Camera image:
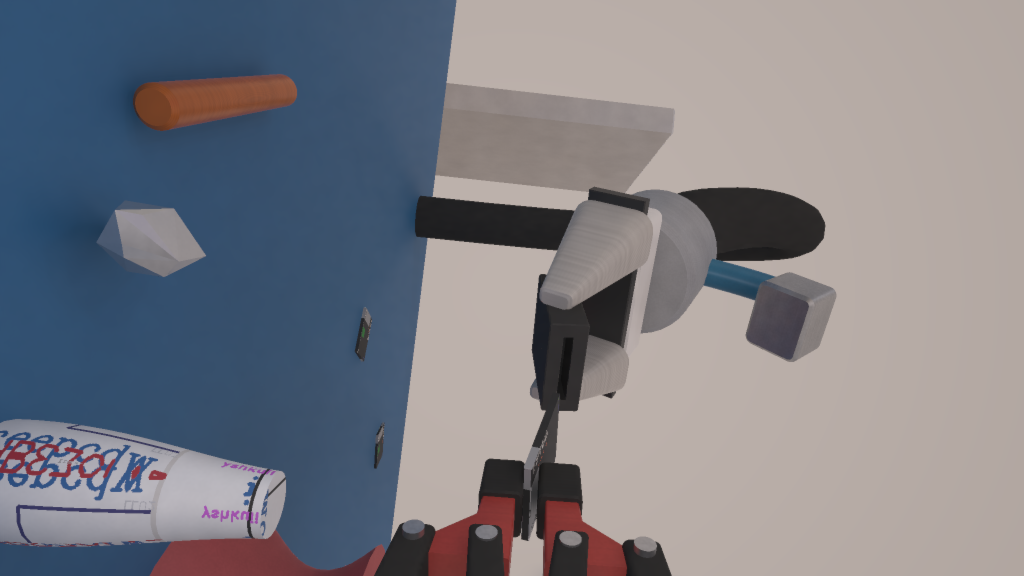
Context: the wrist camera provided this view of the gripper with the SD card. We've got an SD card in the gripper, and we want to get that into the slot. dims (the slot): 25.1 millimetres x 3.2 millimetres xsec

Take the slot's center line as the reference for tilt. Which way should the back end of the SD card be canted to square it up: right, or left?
It should be canted right.
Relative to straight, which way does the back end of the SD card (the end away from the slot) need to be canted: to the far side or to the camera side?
Far side
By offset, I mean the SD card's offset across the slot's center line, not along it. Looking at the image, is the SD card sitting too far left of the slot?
Yes
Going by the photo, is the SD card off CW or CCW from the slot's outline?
It's off 2.8° CCW.
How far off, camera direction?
2 mm too close to the camera.
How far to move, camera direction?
2 mm away from the camera.
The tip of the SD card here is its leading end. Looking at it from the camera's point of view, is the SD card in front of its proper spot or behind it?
front
